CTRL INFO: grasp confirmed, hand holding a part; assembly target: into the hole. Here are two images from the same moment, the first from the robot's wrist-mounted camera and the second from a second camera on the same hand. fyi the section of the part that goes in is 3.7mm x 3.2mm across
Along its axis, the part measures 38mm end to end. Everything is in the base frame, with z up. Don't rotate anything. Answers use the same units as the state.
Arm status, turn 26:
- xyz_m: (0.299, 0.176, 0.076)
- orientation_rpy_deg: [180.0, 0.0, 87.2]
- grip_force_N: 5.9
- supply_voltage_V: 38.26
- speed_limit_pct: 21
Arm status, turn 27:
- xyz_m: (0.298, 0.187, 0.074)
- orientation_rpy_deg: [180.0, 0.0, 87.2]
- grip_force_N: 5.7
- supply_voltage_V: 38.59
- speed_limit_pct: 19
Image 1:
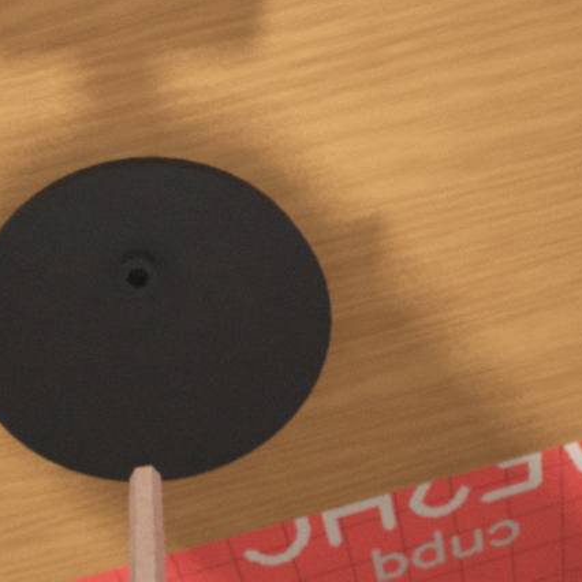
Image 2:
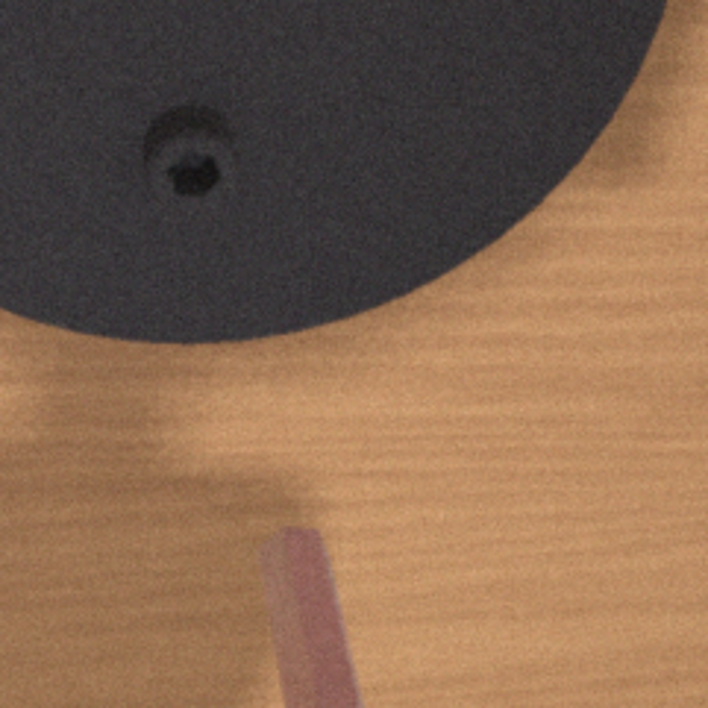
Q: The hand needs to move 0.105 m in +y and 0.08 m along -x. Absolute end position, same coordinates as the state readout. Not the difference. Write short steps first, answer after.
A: Now at (0.298, 0.187, 0.074)
Move by (-0.080, 0.105, 0.000)
x: 0.298 - 0.080 = 0.218
y: 0.187 + 0.105 = 0.292
z: 0.074 + 0.000 = 0.074
Answer: (0.218, 0.292, 0.074)
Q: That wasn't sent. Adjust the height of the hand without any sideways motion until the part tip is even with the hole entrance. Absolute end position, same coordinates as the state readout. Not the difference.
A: (0.298, 0.187, 0.030)
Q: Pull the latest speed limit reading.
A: 19%
